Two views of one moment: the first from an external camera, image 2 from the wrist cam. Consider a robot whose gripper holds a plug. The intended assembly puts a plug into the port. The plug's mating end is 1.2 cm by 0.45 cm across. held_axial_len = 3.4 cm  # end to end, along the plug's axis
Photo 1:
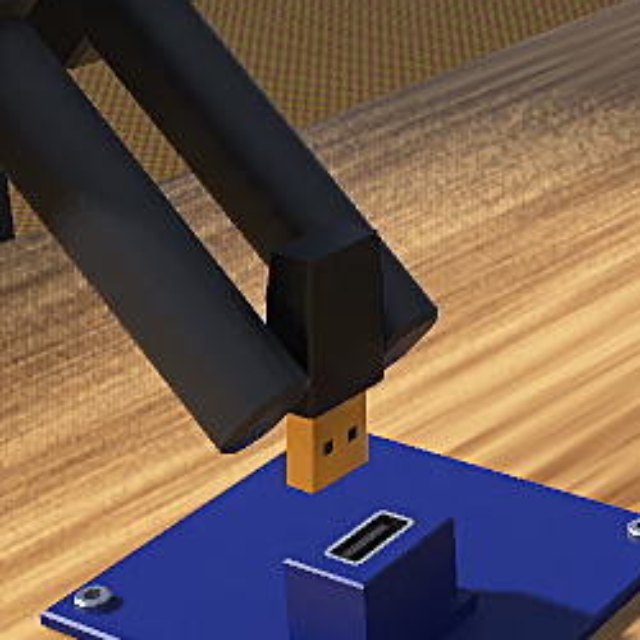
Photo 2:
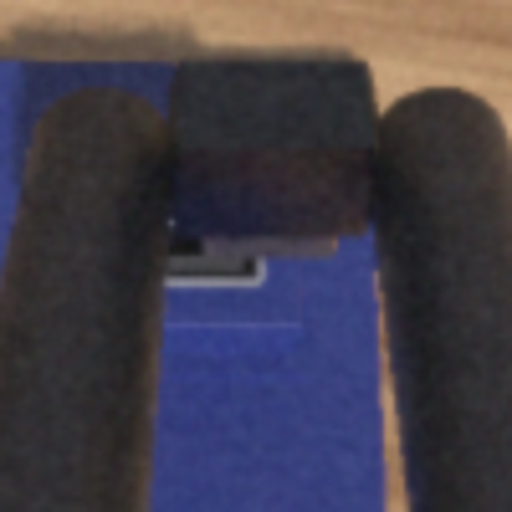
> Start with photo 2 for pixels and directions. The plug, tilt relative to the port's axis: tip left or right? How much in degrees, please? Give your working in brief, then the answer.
Tip at (269, 233)
30 mm back along its center line: (273, 120)
If it were straight, that would be at (298, 128)
The difference has a component of 24.9 px left
At about 13.14 px/mm, that's 24.9 / 13.14 = 1.9 mm
Its tail end leans asin(1.9 / 30) = 4° that way, so its tip points right
Answer: Right, 4 degrees

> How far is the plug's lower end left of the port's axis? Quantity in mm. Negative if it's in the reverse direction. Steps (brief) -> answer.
Tip at (269, 233), port at (194, 251)
Gap along the axis ≈ 12.8 mm
Pushed straight in, it lands at (259, 267)
Its miss has a component of 65.2 px right
Scale that way ≈ 10.22 px/mm
Offset = 65.2 / 10.22 = 6.4 mm
Answer: -6.4

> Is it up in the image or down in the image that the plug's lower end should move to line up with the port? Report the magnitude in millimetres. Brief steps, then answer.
Tip at (269, 233), port at (194, 251)
Gap along the axis ≈ 12.8 mm
Pushed straight in, it lands at (259, 267)
Its miss has a component of 14.7 px down in the image
Scale that way ≈ 10.72 px/mm
Offset = 14.7 / 10.72 = 1.4 mm
Answer: Up, 1.4 mm

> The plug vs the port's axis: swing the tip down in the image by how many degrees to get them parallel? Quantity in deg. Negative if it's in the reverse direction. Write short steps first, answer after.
Tip at (269, 233)
30 mm back along its center line: (273, 120)
If it were straight, that would be at (298, 128)
The difference has a component of 8.3 px up in the image
At about 13.16 px/mm, that's 8.3 / 13.16 = 0.6 mm
Its tail end leans asin(0.6 / 30) = 1° that way, so its tip points down in the image
Answer: -1
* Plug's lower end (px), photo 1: (327, 474)
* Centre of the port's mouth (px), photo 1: (369, 537)
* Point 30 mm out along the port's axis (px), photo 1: (356, 343)
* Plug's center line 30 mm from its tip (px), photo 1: (325, 268)
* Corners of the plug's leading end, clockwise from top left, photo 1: (286, 486), (341, 453), (367, 462), (312, 495)
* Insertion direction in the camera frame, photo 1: [0.03, 0.92, 0.38]
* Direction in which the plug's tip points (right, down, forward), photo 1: [-0.02, 0.94, 0.34]
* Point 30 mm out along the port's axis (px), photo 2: (207, 159)
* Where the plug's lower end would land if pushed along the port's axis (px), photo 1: (333, 555)
